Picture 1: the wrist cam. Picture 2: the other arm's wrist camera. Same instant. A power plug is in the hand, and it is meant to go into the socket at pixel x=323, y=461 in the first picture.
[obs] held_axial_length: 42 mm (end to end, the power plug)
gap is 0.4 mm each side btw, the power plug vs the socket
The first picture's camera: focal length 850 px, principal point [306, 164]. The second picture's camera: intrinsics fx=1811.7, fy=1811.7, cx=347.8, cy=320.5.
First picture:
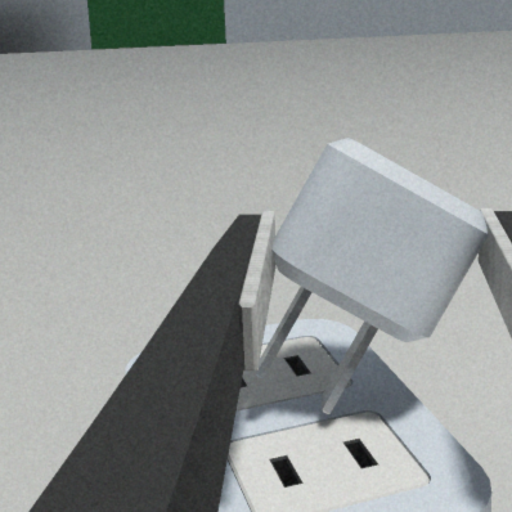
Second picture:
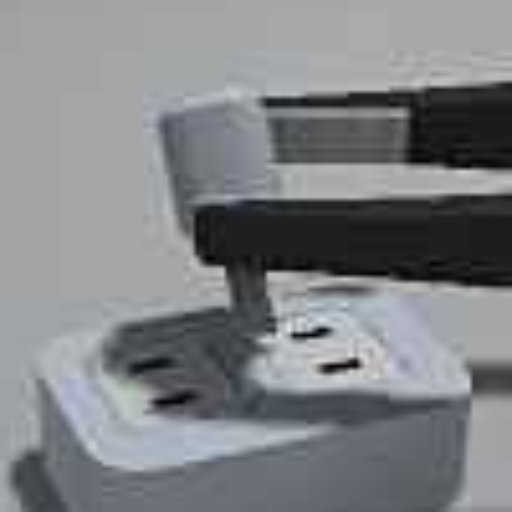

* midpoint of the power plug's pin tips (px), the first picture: [291, 389]
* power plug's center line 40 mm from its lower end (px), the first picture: [407, 186]
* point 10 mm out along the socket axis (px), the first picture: [322, 406]
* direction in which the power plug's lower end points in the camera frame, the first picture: [-0.49, 0.87, 0.04]
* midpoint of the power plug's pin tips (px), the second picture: [259, 336]
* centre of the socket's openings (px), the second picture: [325, 350]
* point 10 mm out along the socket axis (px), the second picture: [327, 301]
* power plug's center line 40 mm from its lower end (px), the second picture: [212, 116]
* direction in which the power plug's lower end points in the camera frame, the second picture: [0.21, 0.98, -0.02]
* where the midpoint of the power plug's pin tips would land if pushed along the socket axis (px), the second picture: [259, 365]
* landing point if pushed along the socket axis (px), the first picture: [292, 420]
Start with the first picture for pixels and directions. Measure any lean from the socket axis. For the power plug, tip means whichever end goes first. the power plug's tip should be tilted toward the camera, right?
no
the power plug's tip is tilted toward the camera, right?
yes
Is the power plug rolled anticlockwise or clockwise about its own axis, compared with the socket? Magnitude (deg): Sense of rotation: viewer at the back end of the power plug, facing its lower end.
clockwise, 21.6°
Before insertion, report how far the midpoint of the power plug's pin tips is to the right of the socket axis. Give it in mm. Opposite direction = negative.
-4.9
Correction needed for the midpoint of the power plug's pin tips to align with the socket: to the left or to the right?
right
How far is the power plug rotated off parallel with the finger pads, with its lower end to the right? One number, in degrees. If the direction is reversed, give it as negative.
-30.2
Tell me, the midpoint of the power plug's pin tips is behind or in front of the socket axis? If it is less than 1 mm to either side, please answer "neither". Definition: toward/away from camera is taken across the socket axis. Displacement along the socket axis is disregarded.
behind
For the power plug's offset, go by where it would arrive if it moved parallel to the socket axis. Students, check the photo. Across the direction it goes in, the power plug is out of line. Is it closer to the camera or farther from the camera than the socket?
Farther
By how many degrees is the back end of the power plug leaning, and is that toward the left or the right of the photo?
30.8°, toward the right.
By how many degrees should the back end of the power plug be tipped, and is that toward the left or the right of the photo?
30.8°, toward the left.
